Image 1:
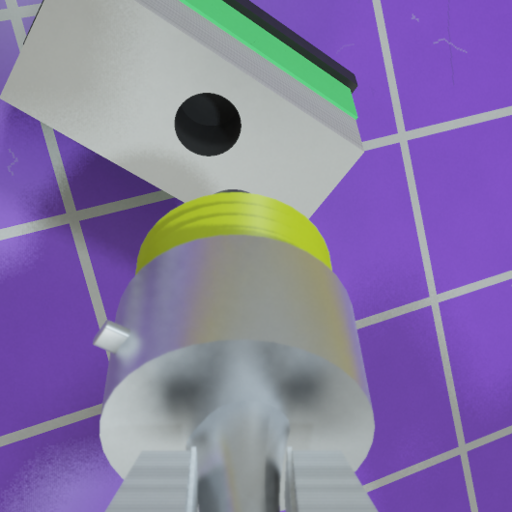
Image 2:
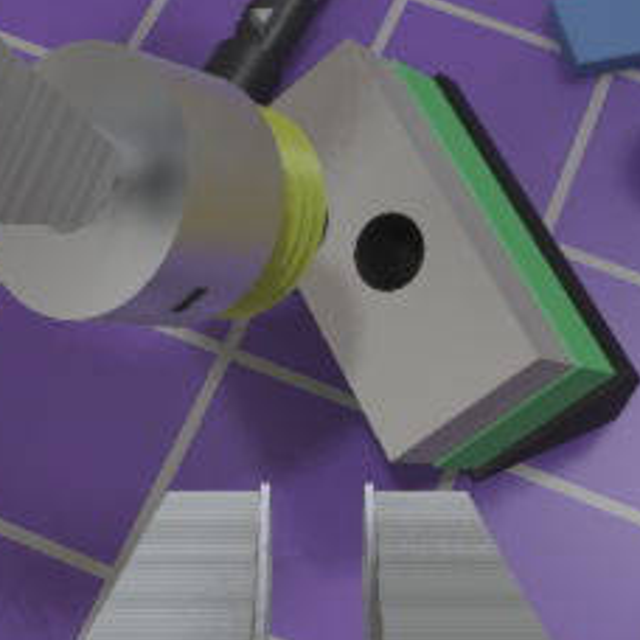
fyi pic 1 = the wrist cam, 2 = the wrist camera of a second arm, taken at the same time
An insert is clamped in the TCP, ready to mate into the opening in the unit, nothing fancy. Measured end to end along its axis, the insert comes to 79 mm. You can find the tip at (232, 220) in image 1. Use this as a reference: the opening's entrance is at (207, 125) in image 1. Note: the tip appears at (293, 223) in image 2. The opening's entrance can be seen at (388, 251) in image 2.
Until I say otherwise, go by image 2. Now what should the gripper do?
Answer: Swing the insert's back end 3° up in the image, pivoting on its tip. Move the insert 0.6 cm away from the camera. Then slide it straight in.
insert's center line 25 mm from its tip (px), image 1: (234, 305)
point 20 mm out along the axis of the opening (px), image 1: (204, 165)
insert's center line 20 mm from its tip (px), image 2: (223, 208)
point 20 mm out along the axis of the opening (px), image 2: (335, 235)
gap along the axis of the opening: 4.3 cm
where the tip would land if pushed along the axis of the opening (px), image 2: (415, 260)
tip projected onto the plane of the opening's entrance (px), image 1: (234, 122)
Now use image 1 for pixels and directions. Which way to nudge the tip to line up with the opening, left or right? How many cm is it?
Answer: 0.6 cm left
